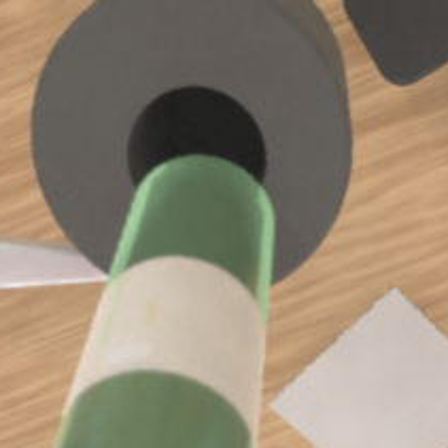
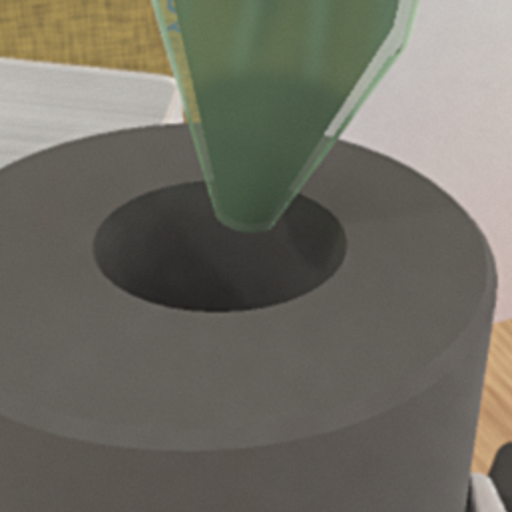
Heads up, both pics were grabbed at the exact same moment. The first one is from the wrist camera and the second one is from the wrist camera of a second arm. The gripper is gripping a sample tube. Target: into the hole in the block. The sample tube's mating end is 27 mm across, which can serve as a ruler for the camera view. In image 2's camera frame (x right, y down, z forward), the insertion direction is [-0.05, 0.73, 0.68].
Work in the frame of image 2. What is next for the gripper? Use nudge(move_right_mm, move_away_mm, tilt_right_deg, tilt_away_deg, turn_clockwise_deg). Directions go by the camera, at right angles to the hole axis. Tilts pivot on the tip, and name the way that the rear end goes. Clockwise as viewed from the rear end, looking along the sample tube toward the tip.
nudge(-2.8, -3.3, -11, 0, 0)
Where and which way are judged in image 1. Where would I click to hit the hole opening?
(197, 159)
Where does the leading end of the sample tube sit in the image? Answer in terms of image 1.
(212, 174)
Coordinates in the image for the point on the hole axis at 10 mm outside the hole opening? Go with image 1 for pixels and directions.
(191, 169)
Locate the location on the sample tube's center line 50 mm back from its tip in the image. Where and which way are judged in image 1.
(189, 289)
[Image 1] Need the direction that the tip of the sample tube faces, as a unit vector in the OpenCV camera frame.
[0.01, -0.62, 0.79]
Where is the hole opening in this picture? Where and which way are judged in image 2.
(221, 240)
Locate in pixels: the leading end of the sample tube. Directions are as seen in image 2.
(244, 217)
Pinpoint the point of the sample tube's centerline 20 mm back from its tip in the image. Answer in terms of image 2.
(274, 45)
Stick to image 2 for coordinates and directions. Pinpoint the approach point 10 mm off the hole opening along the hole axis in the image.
(217, 158)
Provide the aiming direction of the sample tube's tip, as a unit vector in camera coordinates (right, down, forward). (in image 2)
[-0.23, 0.73, 0.64]
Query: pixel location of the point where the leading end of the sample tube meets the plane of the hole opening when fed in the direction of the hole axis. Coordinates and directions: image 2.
(245, 225)
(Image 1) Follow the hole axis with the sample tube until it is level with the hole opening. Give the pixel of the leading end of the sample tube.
(213, 173)
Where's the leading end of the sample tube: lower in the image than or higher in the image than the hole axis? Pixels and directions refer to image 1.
lower
